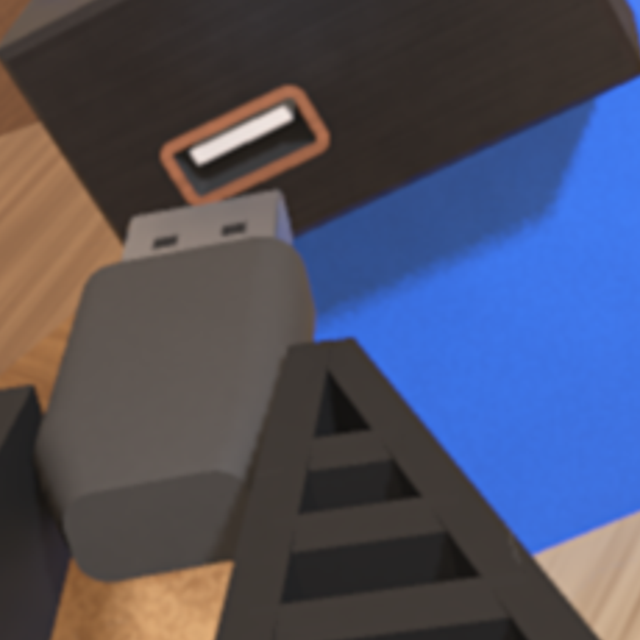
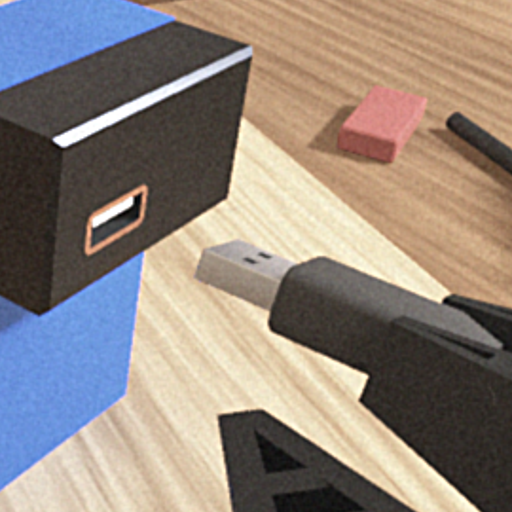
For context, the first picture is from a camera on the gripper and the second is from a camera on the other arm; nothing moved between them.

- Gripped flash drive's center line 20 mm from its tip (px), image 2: (349, 315)
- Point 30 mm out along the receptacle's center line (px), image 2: (296, 301)
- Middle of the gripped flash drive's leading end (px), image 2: (215, 257)
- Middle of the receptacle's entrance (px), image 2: (116, 219)
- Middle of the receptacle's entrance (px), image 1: (244, 147)
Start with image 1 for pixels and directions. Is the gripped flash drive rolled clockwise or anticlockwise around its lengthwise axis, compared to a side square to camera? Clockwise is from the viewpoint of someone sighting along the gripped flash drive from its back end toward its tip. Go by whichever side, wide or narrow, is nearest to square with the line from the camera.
Anticlockwise
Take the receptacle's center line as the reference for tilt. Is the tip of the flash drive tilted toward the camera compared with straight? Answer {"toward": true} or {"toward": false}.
{"toward": false}
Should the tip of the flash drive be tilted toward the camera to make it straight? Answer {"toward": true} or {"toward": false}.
{"toward": true}
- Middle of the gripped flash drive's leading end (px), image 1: (212, 227)
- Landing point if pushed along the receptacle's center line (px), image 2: (118, 213)
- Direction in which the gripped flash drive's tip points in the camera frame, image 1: [-0.04, -0.35, 0.94]
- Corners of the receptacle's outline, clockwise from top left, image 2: (92, 219), (143, 190), (139, 219), (89, 249)
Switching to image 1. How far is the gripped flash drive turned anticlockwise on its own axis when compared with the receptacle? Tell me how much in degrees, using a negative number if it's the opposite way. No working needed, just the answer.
-17
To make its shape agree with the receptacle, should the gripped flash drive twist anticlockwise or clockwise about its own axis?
Anticlockwise
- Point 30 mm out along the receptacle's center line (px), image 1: (189, 323)
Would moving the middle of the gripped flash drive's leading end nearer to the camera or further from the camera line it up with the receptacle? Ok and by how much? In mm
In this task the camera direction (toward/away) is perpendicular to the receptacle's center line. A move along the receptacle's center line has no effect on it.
Further, 0.8 mm
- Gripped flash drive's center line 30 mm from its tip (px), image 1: (175, 446)
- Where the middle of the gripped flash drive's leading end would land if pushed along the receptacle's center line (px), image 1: (241, 138)
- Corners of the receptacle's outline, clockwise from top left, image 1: (170, 153), (292, 94), (320, 140), (198, 198)
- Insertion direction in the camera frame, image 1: [0.04, -0.36, 0.93]
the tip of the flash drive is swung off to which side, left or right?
left
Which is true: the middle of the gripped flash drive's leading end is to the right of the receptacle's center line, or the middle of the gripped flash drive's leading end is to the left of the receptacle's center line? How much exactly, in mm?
Left, 0.5 mm
